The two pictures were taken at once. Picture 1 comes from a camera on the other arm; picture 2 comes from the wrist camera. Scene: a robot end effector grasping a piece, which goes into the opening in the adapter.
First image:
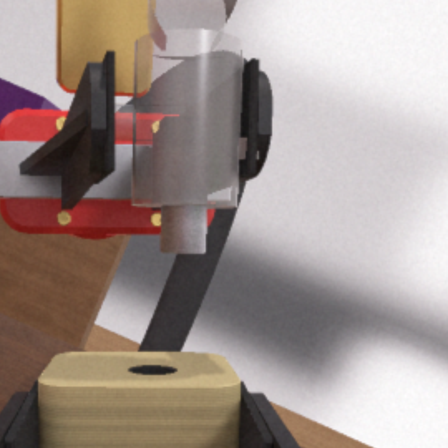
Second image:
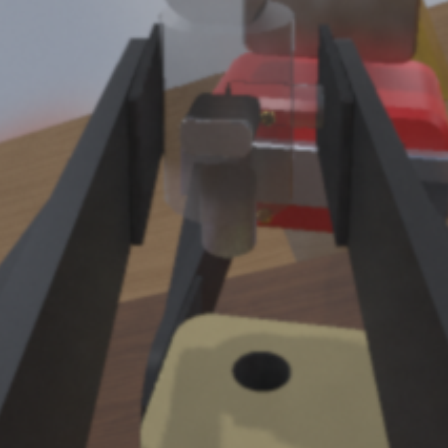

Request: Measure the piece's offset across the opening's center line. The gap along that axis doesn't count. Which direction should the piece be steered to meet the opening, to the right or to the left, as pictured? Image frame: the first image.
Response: It should be steered to the left.
